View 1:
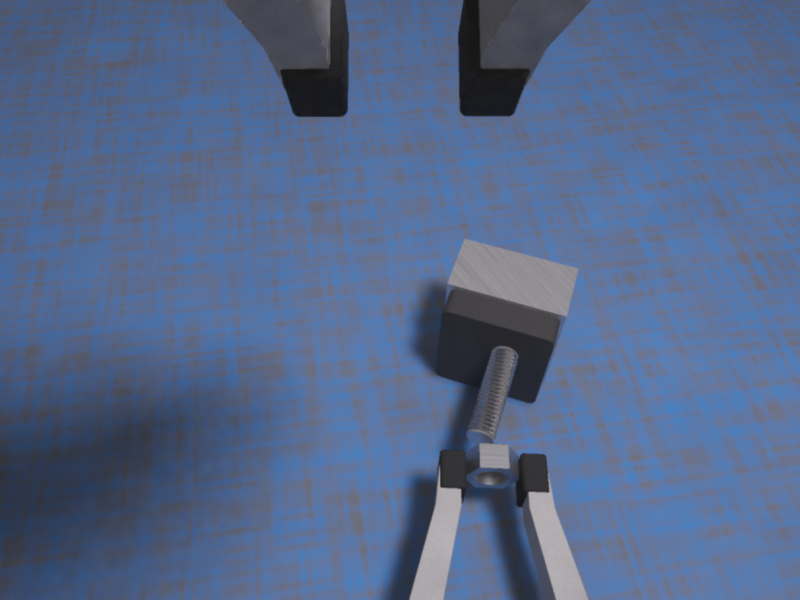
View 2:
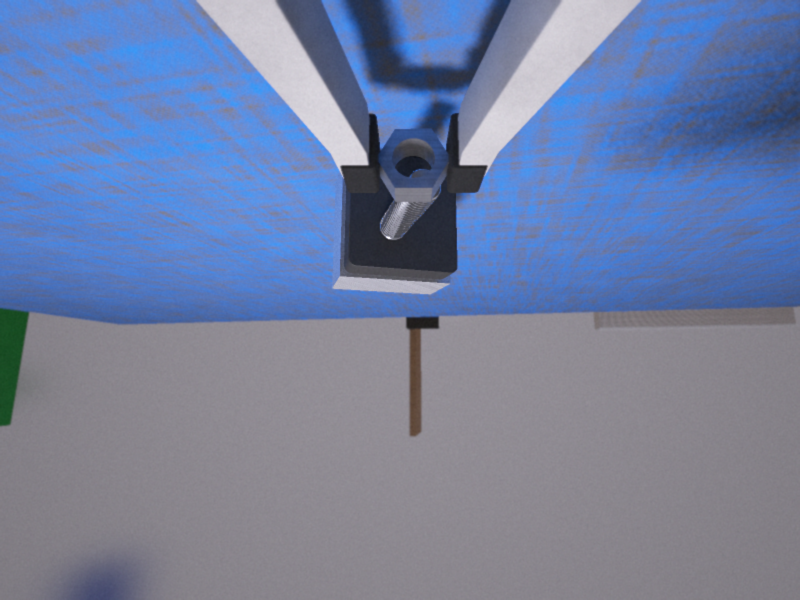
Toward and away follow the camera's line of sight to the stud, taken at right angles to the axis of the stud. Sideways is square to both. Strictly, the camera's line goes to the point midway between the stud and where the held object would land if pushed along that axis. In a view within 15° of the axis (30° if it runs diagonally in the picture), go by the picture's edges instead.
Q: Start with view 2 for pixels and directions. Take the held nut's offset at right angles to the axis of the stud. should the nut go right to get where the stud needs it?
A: yes
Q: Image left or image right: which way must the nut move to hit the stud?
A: Image right
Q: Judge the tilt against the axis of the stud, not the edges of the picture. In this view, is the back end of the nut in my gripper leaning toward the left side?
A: Yes
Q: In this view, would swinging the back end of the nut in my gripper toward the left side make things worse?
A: Yes
